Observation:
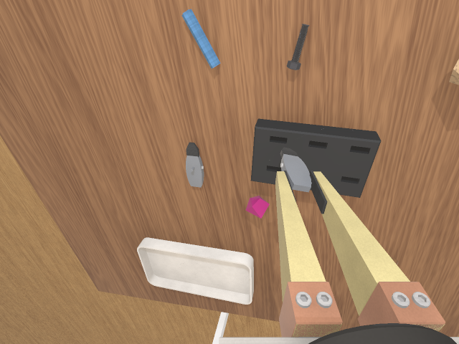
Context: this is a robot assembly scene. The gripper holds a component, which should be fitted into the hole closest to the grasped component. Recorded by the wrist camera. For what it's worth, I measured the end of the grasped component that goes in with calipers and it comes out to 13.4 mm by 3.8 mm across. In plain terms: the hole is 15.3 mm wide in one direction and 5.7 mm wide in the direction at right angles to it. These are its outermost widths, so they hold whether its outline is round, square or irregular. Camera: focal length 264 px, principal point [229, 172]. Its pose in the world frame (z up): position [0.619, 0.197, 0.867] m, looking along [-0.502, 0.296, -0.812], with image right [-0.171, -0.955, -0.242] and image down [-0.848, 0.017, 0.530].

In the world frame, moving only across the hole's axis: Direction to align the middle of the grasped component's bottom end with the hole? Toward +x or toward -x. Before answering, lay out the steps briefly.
Move to the right ≈ -8.5 mm, along [-0.22, -0.97, 0.00]
Move further from the camera ≈ -3.7 mm, along [-0.97, 0.22, 0.00]
x: -8.5 × -0.22 + -3.7 × -0.97 = 5.5 mm
Final answer: +x
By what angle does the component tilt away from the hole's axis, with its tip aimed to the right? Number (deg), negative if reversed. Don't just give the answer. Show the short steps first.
Tip at [286, 148]
50 mm back along its center line: [299, 182]
If it were straight, that would be at [282, 180]
The difference has a component of 17.8 px to the right
At about 1.42 px/mm, that's 17.8 / 1.42 = 12.5 mm
Its rear end leans asin(12.5 / 50) = 14° that way, so its tip points to the left
Final answer: -14
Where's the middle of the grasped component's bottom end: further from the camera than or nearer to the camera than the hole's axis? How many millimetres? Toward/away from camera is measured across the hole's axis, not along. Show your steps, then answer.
Tip at [286, 148], hole at [278, 139]
Gap along the axis ≈ 7.0 mm
Pushed straight in, it lands at [287, 145]
Its miss has a component of 3.7 px further from the camera
Scale that way ≈ 1.01 px/mm
Offset = 3.7 / 1.01 = 3.7 mm
Final answer: further, 3.7 mm
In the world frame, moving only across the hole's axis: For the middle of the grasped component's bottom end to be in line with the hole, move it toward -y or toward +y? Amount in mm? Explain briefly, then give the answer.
Move to the right ≈ -8.5 mm, along [-0.22, -0.97, 0.00]
Move further from the camera ≈ -3.7 mm, along [-0.97, 0.22, 0.00]
y: -8.5 × -0.97 + -3.7 × 0.22 = 7.4 mm
Final answer: +y, 7.4 mm
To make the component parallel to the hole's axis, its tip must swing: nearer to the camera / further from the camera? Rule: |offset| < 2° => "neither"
neither
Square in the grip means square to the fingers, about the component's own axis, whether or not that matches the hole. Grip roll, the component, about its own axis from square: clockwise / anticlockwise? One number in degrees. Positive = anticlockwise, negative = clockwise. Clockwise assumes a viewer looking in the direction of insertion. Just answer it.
-12
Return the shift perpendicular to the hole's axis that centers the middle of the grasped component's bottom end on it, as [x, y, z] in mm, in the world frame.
[5.5, 7.4, 0.0]
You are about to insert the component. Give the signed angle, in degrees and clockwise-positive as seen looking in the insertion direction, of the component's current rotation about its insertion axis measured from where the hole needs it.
+12°
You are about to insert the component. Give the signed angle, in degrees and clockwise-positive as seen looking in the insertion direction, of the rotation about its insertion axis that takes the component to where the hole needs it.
-12°
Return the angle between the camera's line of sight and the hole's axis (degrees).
26°
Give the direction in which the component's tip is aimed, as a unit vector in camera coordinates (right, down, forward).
[-0.01, -0.57, 0.82]
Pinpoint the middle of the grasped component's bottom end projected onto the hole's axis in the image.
[277, 143]
